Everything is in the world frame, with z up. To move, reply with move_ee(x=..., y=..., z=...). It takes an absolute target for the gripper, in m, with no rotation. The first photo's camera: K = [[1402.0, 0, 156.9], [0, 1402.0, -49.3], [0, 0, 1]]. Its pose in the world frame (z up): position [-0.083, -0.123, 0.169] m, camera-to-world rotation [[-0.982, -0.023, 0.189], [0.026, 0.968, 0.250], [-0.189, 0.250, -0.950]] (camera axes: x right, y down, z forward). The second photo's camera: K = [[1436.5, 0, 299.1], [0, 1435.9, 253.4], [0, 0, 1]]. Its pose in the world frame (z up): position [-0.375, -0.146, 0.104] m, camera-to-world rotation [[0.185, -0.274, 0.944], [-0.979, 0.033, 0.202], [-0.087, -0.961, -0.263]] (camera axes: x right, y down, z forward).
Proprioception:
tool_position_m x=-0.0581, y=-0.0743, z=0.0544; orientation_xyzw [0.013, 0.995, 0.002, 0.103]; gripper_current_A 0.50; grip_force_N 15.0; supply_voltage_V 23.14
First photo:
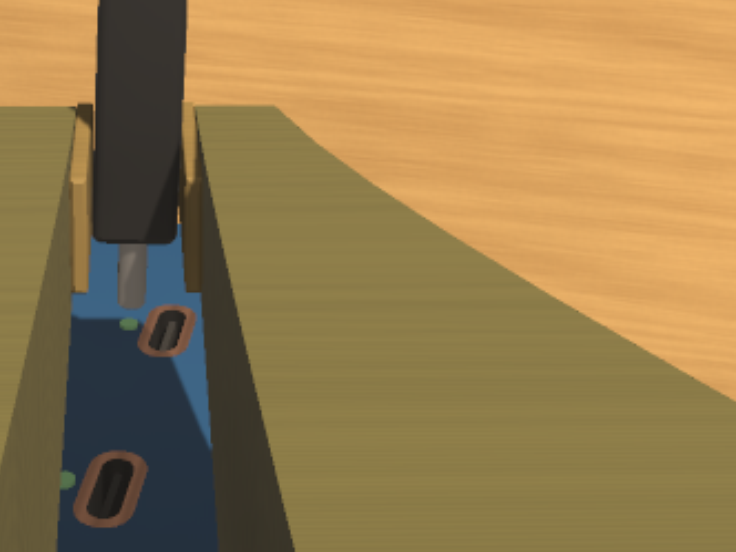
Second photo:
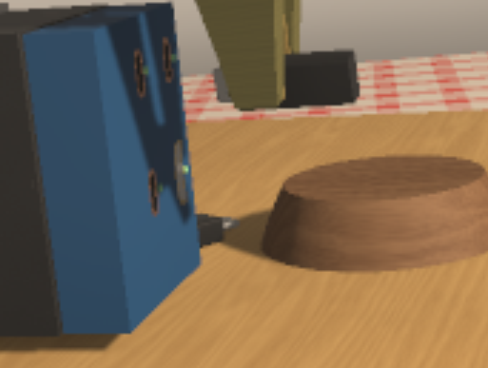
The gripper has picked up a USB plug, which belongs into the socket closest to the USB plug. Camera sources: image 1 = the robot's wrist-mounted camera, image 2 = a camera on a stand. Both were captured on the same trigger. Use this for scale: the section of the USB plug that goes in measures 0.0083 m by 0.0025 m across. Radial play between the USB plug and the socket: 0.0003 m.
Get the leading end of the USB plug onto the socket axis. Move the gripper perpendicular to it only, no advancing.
move_ee(x=-0.0571, y=-0.0743, z=0.0580)

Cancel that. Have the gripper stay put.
move_ee(x=-0.0581, y=-0.0743, z=0.0544)
